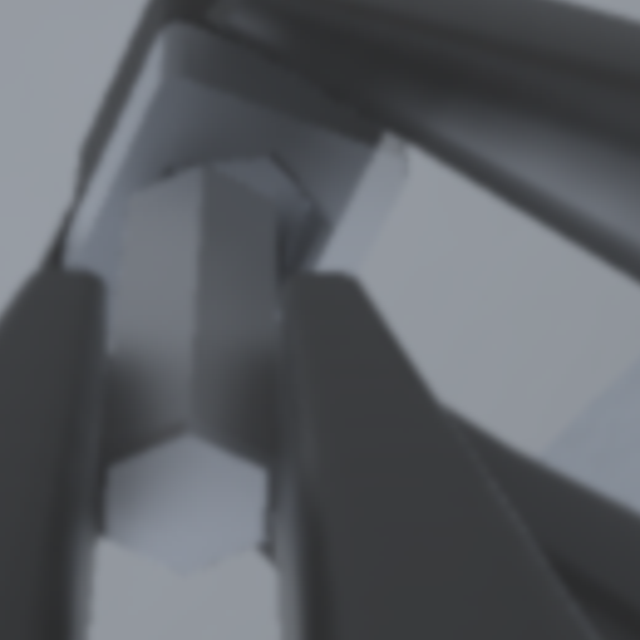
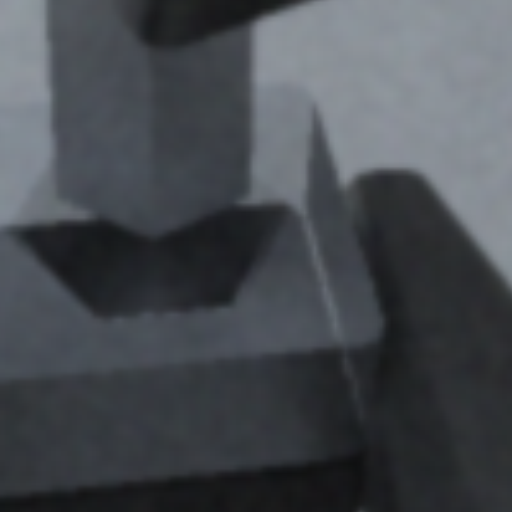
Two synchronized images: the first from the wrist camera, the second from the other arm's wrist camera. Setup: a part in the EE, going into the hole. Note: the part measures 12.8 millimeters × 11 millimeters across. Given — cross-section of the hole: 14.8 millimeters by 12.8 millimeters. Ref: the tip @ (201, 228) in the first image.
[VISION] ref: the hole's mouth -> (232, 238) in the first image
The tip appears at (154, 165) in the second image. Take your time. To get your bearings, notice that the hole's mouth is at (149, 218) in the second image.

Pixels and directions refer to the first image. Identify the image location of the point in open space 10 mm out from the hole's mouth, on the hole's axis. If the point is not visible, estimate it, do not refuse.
(232, 314)
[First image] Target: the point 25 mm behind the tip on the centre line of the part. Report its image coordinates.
(188, 454)
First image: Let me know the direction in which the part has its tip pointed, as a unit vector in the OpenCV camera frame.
[-0.04, -0.42, 0.91]
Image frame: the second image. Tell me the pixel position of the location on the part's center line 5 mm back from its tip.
(153, 100)
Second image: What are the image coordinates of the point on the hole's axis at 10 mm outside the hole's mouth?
(154, 85)
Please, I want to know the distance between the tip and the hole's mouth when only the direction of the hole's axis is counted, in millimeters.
1 mm
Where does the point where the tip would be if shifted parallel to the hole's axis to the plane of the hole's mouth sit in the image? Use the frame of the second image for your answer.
(153, 181)
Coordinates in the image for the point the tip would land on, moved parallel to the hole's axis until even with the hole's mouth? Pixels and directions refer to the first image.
(201, 219)
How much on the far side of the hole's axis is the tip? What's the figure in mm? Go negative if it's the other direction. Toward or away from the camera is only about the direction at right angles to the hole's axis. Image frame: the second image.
3
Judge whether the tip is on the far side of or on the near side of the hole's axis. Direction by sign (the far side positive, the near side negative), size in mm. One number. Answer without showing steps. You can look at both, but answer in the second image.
3
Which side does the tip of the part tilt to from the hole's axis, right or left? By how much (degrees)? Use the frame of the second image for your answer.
right, 2 deg
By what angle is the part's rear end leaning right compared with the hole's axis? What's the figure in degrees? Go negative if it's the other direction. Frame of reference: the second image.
-2
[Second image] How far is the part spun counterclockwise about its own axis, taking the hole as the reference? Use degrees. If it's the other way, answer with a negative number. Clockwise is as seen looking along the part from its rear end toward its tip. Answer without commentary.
21
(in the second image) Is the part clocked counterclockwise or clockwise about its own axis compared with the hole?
counterclockwise
